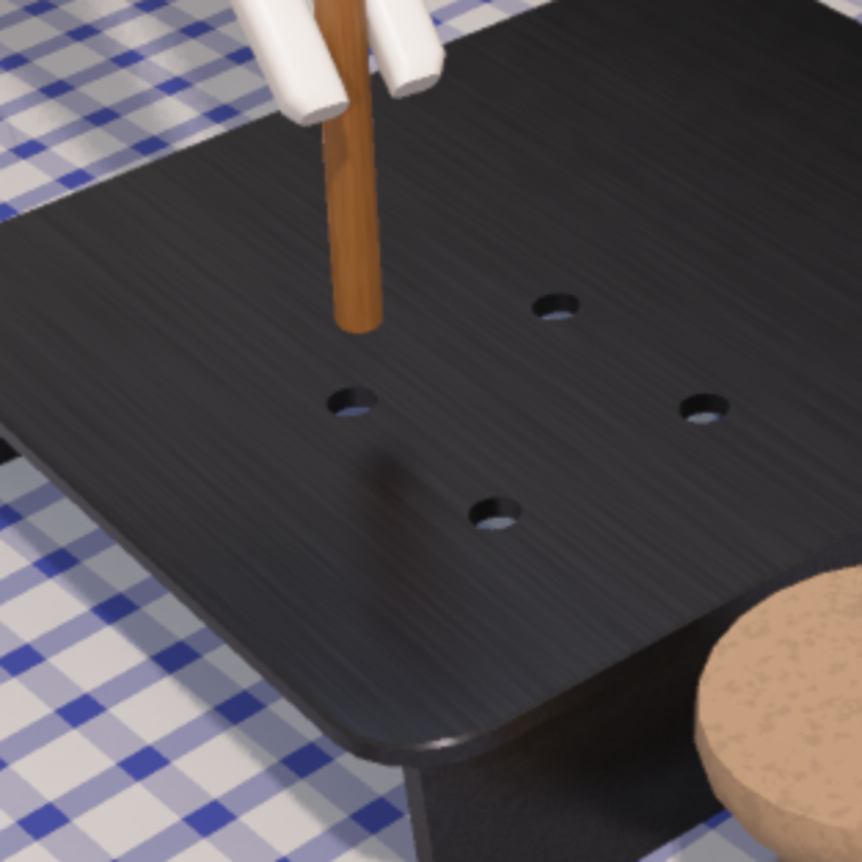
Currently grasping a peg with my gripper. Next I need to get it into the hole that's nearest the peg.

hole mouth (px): (351, 401)
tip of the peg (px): (359, 322)
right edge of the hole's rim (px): (376, 397)
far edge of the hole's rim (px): (349, 387)
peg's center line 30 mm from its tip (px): (343, 69)
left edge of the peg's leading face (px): (341, 323)
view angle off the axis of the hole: 56°
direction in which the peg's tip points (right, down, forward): [-0.05, 0.75, 0.66]
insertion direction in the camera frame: [0.04, 0.82, 0.56]
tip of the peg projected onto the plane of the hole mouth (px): (370, 391)
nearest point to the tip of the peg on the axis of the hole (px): (340, 331)
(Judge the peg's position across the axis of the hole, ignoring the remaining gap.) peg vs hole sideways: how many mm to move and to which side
2 mm, left
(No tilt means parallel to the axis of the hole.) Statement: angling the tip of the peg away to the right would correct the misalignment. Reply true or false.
true
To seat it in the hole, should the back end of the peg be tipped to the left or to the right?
left
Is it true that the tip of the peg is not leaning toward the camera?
Yes
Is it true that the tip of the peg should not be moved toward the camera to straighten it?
No
